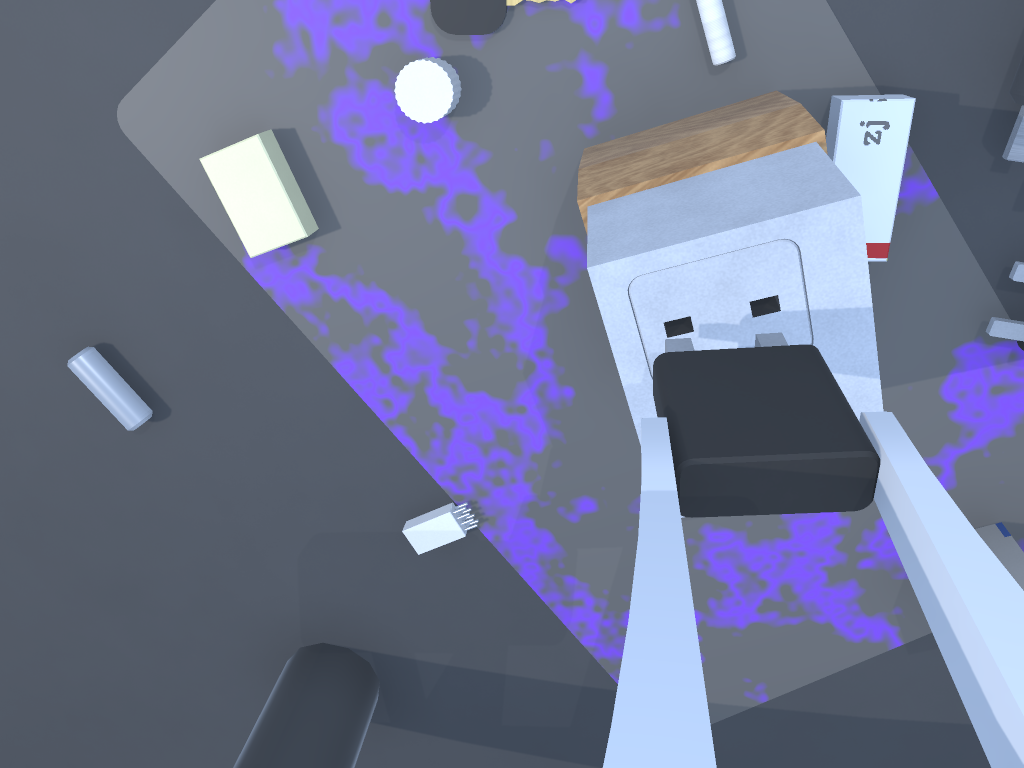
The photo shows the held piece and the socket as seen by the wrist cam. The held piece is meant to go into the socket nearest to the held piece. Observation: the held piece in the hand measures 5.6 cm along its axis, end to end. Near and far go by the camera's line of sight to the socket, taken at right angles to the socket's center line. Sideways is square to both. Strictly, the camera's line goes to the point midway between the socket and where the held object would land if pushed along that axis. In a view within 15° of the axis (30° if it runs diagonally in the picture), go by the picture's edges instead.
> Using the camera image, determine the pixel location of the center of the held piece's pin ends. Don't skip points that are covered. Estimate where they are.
[722, 342]

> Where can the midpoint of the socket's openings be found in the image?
[721, 316]

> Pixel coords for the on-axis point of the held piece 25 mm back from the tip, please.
[742, 397]

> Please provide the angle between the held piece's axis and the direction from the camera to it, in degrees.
32

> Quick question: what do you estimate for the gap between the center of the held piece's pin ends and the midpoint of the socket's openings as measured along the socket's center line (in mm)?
9.5

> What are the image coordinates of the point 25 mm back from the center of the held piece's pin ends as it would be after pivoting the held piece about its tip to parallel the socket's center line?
[738, 398]

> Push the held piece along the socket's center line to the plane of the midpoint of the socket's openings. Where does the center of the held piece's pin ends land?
[717, 323]

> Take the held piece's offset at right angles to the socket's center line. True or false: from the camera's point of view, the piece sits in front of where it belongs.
False

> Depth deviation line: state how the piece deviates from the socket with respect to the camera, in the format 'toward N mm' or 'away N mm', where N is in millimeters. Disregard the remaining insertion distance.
away 1.6 mm

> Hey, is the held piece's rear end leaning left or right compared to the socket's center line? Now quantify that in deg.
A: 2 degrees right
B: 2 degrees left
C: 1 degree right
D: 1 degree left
A

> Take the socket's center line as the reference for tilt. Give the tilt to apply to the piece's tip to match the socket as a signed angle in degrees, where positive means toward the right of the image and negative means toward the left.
+2°

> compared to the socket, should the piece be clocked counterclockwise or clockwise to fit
counterclockwise

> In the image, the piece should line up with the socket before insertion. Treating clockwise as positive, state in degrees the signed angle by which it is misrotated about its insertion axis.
+13°

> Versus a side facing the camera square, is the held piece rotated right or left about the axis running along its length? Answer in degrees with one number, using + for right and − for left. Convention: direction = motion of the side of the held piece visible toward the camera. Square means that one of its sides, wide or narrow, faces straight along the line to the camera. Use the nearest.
20
